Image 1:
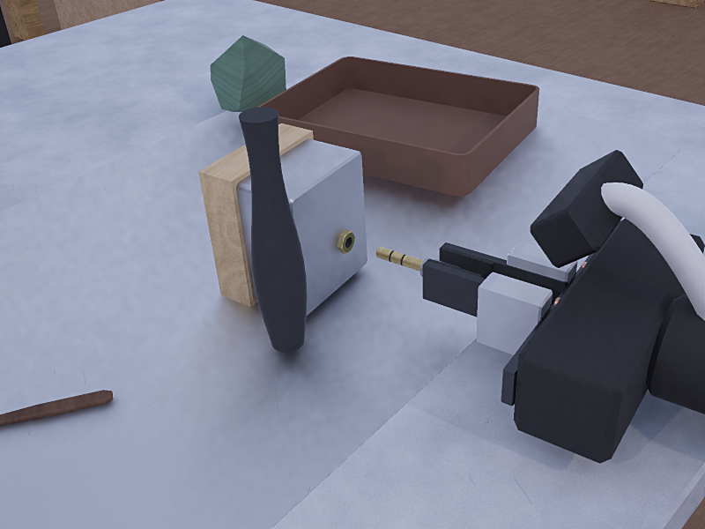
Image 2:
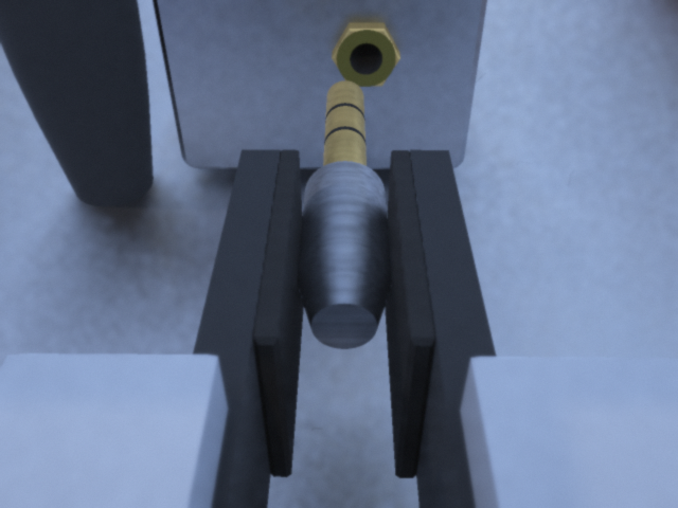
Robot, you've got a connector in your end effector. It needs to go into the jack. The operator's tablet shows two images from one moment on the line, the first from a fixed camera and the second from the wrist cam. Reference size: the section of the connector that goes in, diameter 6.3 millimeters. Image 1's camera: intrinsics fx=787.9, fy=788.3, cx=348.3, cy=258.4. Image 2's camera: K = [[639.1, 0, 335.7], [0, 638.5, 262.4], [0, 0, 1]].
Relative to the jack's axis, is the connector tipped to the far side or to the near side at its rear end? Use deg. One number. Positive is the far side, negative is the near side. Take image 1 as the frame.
0.1
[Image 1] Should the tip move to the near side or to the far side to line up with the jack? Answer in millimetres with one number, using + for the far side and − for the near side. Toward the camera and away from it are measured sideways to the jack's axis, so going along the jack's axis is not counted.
5.3
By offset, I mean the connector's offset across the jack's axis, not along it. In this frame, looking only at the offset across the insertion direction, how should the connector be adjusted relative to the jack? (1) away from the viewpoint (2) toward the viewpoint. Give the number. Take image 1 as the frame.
1
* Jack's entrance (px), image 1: (348,242)
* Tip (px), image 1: (378,251)
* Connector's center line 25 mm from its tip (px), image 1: (417,264)
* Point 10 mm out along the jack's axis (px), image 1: (363,247)
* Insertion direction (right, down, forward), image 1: [-0.82, -0.27, 0.50]
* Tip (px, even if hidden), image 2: (345,95)
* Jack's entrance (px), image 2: (366,59)
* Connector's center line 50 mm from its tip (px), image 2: (344,296)
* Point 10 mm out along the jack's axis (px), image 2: (367,80)
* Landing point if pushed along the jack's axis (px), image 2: (345,43)
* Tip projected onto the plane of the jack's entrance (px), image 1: (344,241)
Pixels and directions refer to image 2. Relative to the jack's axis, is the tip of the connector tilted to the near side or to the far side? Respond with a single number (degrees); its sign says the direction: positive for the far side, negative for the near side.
-0.1
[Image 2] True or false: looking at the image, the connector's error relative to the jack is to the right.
False
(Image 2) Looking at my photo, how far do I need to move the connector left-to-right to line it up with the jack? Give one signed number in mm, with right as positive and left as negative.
+4.0 mm
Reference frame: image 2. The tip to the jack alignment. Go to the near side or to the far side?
Far side
